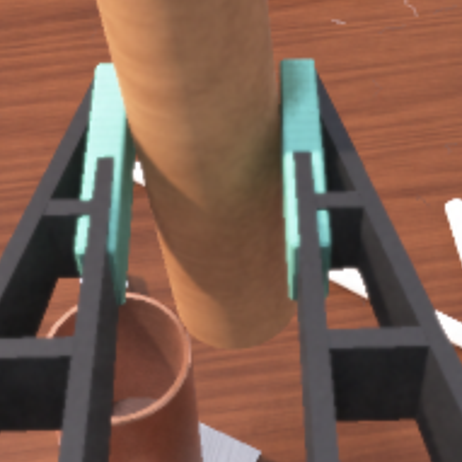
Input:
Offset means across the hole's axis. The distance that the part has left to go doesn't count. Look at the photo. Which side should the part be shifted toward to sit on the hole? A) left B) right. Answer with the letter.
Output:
A
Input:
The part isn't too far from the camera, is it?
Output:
Yes, it is.
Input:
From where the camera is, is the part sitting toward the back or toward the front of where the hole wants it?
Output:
back
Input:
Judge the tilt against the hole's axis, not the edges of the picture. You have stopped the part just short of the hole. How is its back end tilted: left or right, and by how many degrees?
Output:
Left, 5°
